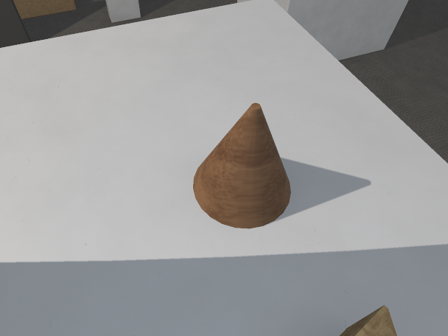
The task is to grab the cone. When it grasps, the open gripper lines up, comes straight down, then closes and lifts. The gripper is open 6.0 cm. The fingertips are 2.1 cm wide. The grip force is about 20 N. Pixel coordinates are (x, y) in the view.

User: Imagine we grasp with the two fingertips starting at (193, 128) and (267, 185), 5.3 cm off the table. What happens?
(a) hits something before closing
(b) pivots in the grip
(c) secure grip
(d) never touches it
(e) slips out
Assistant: e
